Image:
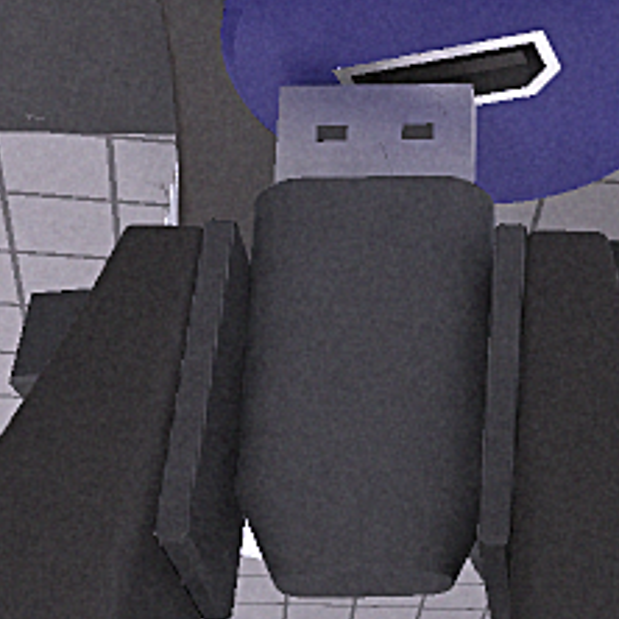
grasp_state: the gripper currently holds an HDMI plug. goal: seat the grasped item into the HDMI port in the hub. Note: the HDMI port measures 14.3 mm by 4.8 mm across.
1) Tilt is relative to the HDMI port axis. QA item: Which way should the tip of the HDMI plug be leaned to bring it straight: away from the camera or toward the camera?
The tip should be leaned 5° away from the camera.
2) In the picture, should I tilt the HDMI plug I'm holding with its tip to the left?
No
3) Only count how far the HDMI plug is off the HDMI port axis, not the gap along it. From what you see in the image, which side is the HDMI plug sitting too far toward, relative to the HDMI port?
The left
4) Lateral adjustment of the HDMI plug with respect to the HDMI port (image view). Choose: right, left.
Right
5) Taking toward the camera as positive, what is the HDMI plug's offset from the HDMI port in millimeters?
-2 mm
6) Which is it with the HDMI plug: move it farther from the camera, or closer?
Move it closer to the camera, 2 mm.
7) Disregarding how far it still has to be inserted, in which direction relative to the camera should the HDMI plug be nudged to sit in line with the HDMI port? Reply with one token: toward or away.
toward
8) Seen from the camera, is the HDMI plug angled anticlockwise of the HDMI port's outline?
No
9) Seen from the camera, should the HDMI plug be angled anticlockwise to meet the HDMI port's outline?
Yes
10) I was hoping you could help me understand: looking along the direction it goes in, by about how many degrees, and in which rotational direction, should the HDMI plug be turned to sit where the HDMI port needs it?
17° counterclockwise
